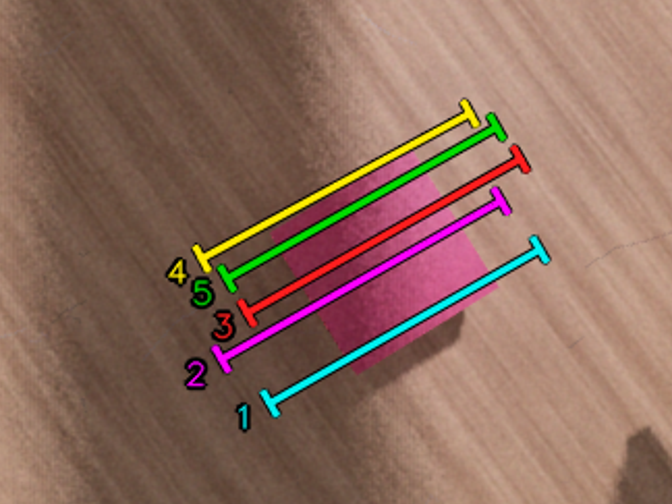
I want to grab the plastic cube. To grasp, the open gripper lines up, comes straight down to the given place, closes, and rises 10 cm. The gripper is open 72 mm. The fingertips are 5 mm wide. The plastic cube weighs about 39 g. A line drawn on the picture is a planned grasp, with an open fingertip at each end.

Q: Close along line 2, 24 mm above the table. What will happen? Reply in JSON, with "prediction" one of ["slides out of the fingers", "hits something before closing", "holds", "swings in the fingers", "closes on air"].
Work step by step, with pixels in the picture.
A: Open fingertips: (221, 359) and (500, 200)
Way in: clear.
The fingers overlap it by 11 mm from their tips.
Width at the pads: 34 mm
Once gripped, the pads press on it head-on.
Weight: about 39 g
Center of mass: (378, 267), 1 mm horizontally from the middle of where it's gripped
The pads can hold that.
Answer: {"prediction": "holds"}
